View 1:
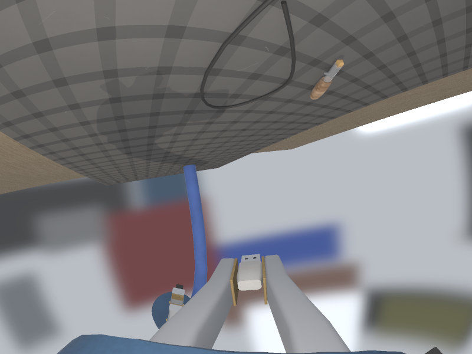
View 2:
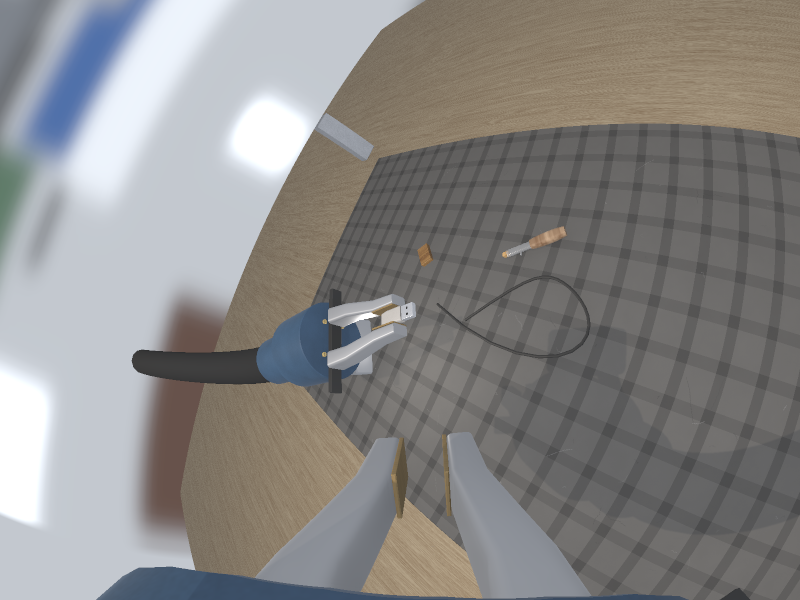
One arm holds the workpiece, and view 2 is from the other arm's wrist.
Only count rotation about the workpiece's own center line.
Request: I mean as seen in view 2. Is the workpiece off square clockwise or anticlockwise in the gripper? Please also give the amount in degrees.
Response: 1.4° clockwise

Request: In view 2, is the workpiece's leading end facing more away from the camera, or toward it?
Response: toward
